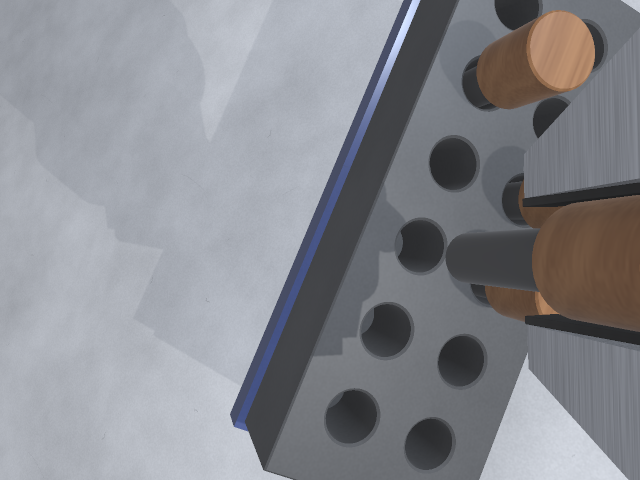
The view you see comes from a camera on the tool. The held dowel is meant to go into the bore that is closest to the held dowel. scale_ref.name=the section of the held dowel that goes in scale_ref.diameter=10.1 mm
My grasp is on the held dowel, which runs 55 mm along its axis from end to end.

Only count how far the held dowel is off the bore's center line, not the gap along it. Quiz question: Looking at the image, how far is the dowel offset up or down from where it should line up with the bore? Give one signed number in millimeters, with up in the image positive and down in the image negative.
-1.5 mm

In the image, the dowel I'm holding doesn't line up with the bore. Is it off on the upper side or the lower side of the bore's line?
lower

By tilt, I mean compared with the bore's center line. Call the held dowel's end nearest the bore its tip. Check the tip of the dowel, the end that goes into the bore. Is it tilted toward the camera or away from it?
Away from it

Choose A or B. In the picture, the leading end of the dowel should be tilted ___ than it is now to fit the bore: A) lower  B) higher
B

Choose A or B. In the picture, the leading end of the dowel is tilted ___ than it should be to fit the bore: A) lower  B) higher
A

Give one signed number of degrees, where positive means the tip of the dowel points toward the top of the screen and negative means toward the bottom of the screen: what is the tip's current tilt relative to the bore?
-2.5

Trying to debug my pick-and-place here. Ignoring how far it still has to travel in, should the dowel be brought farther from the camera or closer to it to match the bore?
Farther

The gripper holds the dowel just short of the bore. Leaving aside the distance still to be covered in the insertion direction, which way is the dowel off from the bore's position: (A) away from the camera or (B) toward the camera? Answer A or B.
B

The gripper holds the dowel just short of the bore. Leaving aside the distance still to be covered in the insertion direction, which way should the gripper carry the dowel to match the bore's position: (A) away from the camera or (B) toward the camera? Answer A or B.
A
